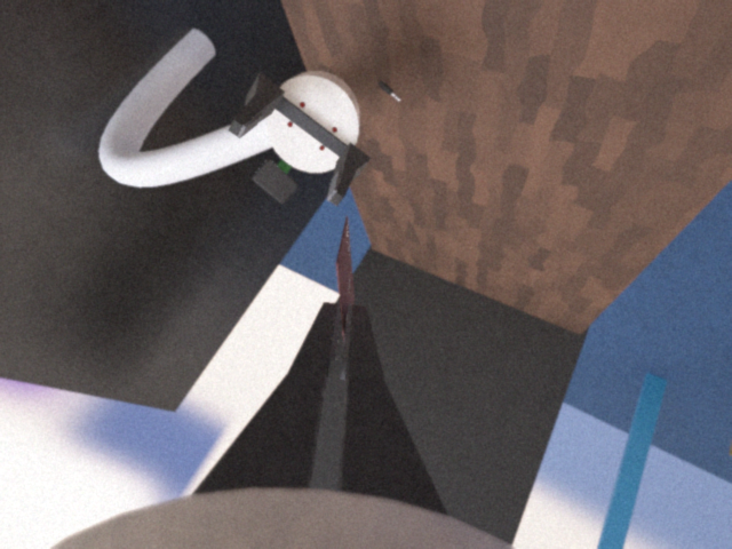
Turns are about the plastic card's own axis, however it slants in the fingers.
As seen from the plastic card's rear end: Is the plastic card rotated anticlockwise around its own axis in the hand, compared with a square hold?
yes
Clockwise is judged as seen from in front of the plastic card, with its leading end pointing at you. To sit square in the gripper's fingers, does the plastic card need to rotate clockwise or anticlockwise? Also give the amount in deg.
anticlockwise, 11°
